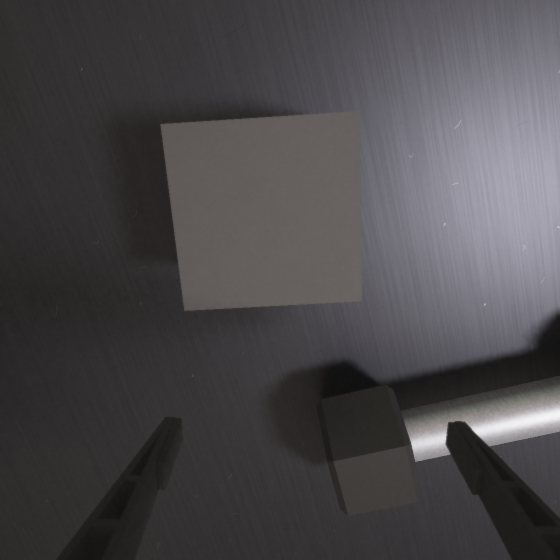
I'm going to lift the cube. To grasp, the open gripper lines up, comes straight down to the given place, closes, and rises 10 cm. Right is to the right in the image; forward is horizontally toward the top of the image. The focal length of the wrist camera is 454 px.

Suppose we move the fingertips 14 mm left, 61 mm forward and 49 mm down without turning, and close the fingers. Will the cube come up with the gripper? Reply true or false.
true

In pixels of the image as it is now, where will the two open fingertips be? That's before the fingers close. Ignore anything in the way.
(163, 206) and (378, 208)

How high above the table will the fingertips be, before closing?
48 mm

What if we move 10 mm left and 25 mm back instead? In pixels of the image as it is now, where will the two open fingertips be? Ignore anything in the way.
(156, 495) and (407, 499)

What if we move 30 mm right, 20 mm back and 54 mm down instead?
(281, 393) and (467, 396)

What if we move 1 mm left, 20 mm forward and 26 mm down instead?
(193, 332) and (425, 336)
